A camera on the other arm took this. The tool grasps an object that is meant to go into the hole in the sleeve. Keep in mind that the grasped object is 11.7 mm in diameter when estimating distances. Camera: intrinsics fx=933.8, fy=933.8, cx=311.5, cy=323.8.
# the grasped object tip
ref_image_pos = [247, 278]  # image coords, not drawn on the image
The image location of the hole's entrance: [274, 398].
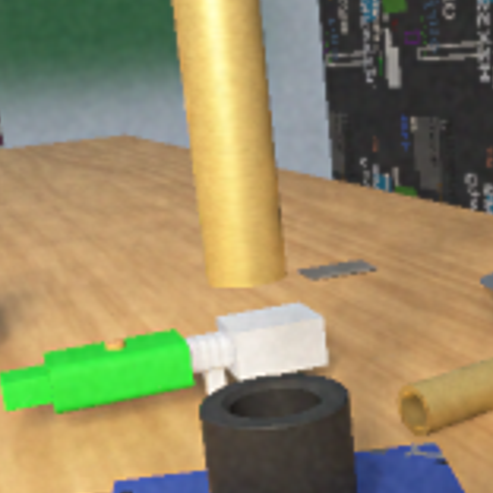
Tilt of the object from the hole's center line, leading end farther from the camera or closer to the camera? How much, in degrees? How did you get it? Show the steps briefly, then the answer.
If it were straight, the object would be seen about 77° from end-on
It's seen about 77° from end-on
Its top leans 77 - 77 = 0°
So: 0 degrees

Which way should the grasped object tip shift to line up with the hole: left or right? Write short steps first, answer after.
Leading end at [247, 278], hole at [274, 398]
Gap along the axis ≈ 21.0 mm
Pushed straight in, it lands at [261, 412]
Its miss has a component of 13.6 px left
Scale that way ≈ 6.48 px/mm
Offset = 13.6 / 6.48 = 2.1 mm
So: Right

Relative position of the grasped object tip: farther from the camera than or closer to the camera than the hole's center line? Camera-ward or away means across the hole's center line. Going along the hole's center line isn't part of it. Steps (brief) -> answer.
Leading end at [247, 278], hole at [274, 398]
Gap along the axis ≈ 21.0 mm
Pushed straight in, it lands at [261, 412]
Its miss has a component of 13.3 px closer to the camera
Scale that way ≈ 2.29 px/mm
Offset = 13.3 / 2.29 = 5.8 mm
So: Closer

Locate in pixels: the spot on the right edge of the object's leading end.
[286, 273]

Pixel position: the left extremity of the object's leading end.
[207, 282]

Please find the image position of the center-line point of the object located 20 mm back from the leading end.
[231, 138]

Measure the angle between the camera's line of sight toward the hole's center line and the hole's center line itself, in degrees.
70

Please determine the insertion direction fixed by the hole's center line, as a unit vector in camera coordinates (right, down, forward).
[0.09, 0.96, 0.28]

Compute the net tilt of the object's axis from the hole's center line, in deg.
0
